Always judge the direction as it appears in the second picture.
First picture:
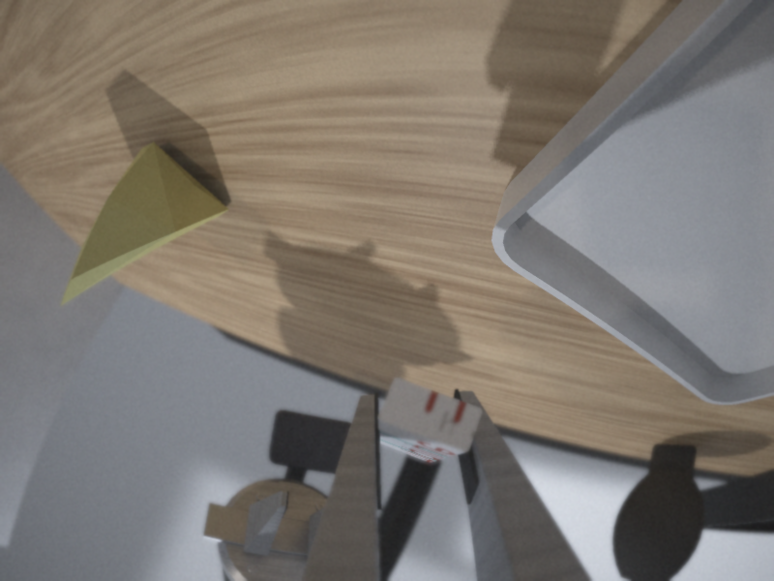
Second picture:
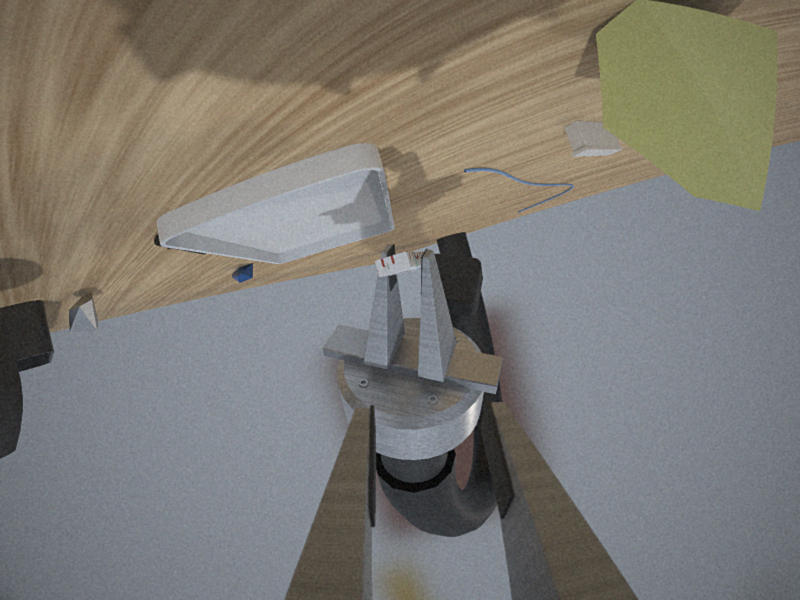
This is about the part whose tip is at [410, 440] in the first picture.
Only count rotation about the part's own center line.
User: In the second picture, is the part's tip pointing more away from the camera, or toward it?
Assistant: toward

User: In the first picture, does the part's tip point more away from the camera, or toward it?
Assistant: away

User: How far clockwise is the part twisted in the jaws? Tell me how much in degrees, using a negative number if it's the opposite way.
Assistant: -24
